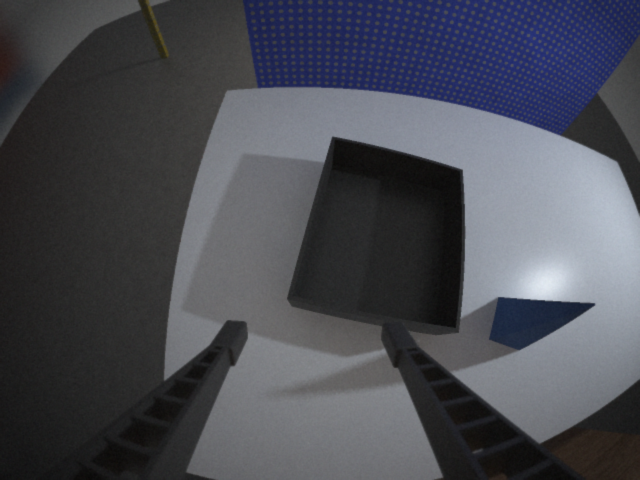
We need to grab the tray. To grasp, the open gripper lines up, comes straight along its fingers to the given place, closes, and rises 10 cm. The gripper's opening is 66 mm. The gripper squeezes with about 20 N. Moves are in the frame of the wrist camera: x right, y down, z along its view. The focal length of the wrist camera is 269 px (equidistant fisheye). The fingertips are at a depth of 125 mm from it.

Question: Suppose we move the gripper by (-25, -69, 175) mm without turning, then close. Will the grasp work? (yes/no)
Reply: yes
